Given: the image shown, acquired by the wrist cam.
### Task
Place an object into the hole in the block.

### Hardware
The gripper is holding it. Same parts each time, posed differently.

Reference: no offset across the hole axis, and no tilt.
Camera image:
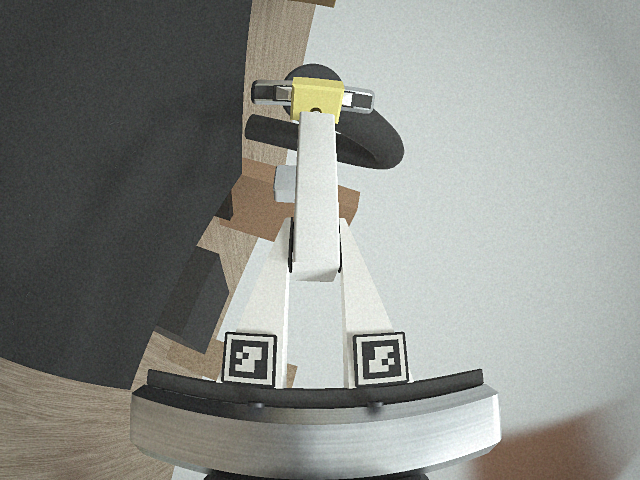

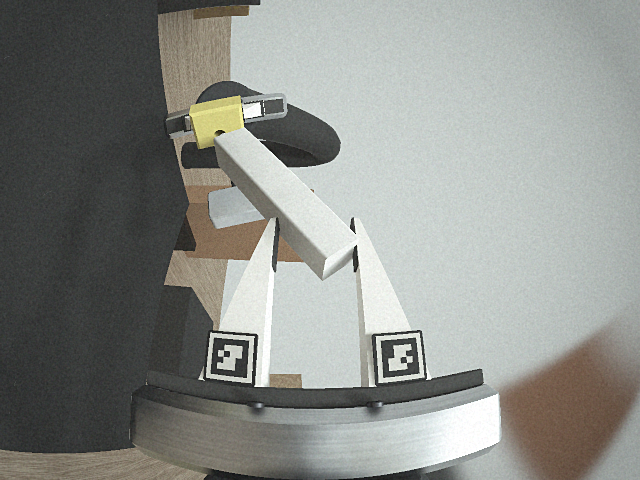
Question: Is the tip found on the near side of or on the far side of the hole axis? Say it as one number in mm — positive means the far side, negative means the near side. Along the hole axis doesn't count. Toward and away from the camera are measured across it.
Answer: -0.6

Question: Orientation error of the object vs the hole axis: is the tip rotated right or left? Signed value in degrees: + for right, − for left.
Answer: -20.5

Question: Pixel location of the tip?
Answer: x=223, y=138

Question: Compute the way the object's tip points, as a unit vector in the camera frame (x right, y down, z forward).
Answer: [-0.62, -0.65, 0.44]

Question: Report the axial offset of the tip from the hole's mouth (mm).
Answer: 5.2

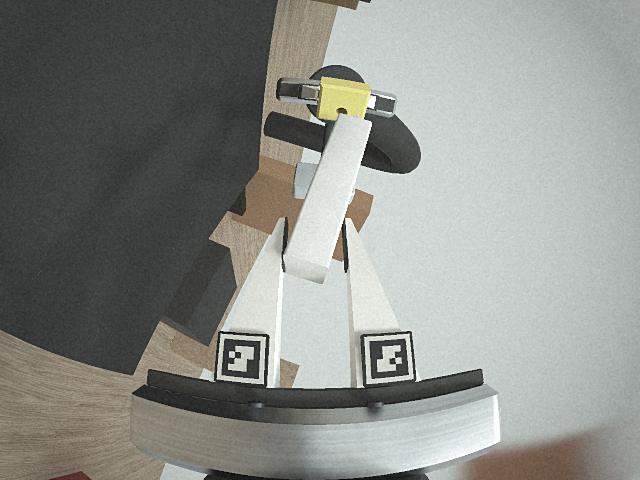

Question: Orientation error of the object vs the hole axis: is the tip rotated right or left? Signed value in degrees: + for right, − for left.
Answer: 11.4

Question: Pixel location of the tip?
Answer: x=356, y=120

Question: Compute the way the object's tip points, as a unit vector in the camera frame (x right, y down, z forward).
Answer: [0.27, -0.81, 0.53]

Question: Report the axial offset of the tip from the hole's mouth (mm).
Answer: 11.3

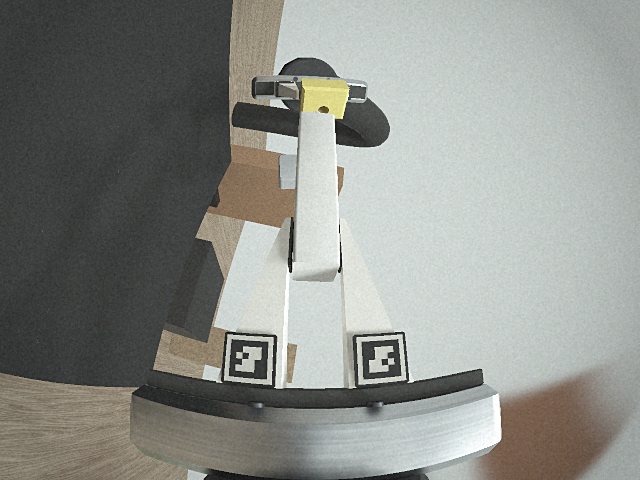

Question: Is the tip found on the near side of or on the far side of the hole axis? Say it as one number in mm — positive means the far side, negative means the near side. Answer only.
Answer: -11.2

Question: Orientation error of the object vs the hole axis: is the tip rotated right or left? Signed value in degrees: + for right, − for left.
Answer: 4.7

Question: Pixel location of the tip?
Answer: x=315, y=115

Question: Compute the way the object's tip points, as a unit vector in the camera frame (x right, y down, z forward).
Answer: [-0.01, -0.84, 0.54]

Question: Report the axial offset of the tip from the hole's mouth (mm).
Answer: 21.1

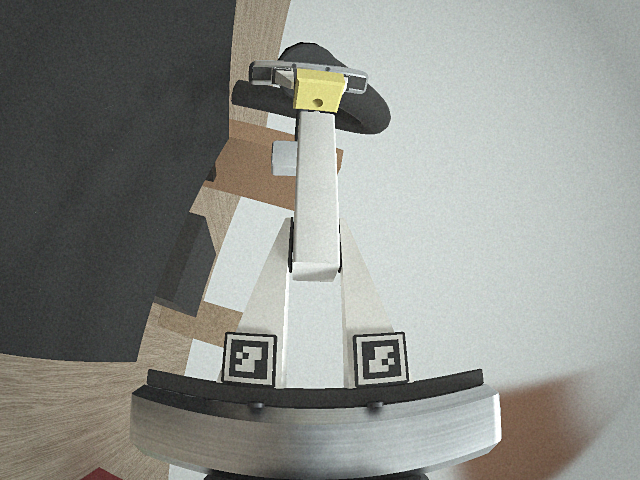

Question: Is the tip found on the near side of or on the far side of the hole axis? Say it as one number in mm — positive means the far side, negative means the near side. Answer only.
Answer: -5.1

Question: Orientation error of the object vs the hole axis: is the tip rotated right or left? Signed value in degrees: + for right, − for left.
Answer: 2.1

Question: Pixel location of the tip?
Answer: x=315, y=115

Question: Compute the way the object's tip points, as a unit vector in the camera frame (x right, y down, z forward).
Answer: [-0.01, -0.84, 0.54]

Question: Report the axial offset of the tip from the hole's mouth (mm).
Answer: 21.5

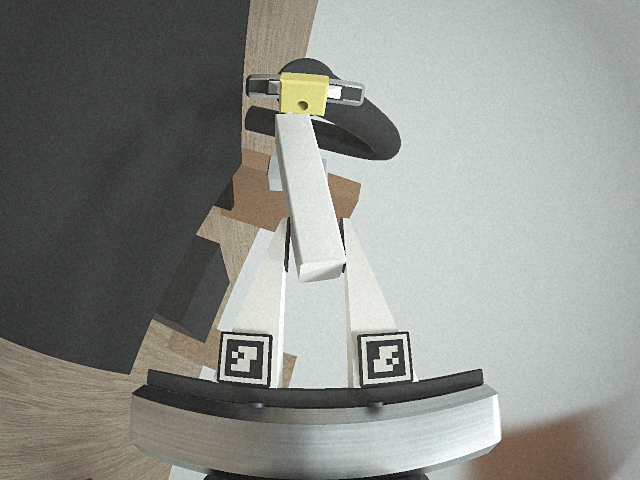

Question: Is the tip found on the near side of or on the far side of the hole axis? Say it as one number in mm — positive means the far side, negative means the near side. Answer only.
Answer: -0.5

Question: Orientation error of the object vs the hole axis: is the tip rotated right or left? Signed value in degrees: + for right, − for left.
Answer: -10.5

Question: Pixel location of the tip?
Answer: x=289, y=117

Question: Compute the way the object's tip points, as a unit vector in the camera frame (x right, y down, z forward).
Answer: [-0.19, -0.83, 0.52]

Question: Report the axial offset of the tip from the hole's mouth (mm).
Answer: 19.0
